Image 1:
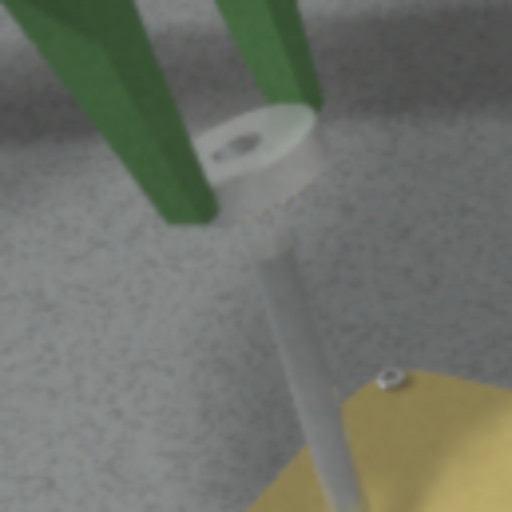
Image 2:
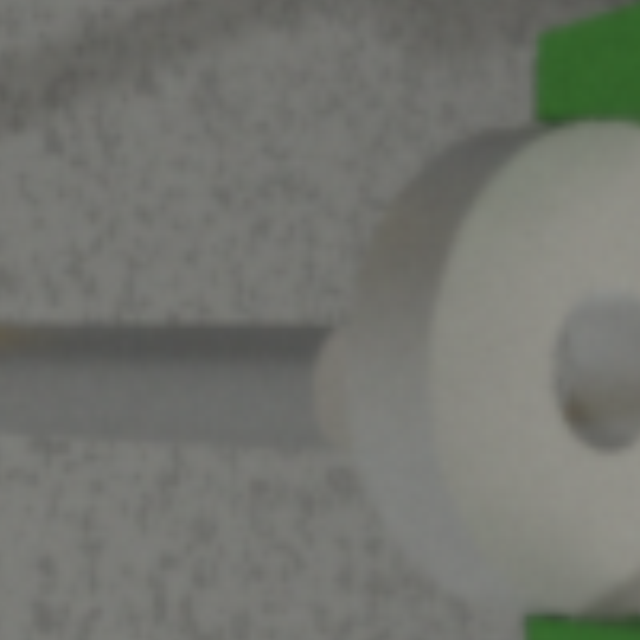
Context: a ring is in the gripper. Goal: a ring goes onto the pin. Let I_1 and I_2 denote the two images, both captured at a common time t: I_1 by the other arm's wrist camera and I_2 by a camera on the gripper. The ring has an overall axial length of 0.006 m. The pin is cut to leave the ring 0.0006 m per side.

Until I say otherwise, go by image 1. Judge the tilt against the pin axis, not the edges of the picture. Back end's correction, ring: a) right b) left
a

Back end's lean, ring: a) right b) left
b

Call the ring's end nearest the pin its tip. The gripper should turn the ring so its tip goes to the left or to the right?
So the tip goes to the left.

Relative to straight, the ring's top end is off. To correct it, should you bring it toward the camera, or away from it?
toward

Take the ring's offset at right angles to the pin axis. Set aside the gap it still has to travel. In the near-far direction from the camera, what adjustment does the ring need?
Move it nearer the camera.

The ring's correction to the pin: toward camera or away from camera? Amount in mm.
Toward camera, 0.9 mm.

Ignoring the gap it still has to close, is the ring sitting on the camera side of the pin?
No

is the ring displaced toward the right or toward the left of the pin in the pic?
toward the right
